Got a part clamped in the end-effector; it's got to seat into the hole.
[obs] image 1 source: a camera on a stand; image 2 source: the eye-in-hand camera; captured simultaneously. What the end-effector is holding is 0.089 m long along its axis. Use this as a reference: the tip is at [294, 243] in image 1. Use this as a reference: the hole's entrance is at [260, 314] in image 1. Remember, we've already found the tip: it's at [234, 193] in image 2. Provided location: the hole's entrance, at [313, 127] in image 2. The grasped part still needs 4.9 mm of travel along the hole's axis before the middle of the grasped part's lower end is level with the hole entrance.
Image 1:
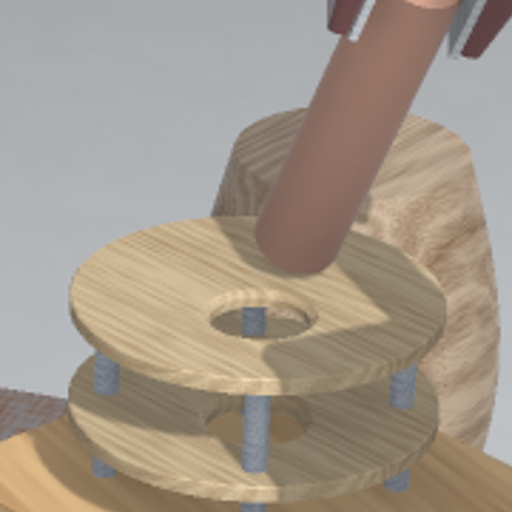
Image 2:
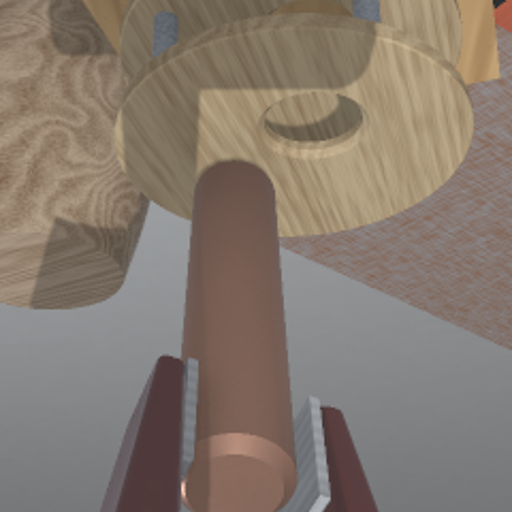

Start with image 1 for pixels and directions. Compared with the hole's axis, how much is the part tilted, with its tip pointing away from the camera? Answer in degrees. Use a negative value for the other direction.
+28

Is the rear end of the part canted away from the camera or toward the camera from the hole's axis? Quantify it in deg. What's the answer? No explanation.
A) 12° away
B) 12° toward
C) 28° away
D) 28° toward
D

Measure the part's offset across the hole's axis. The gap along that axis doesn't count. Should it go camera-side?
Yes.

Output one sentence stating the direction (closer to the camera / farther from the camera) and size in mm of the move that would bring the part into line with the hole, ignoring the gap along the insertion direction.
Move it 22.9 mm closer to the camera.

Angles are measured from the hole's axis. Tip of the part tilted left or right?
Left

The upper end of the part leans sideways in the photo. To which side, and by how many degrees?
Right, 14°
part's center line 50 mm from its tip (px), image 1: [365, 93]
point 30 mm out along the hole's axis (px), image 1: [266, 174]
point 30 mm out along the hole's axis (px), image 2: [319, 258]
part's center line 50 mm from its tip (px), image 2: [234, 326]
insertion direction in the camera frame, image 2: [0.00, -0.92, 0.40]
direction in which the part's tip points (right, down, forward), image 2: [0.00, -0.58, 0.82]
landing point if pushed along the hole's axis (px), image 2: [234, 174]
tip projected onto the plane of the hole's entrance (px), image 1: [293, 265]
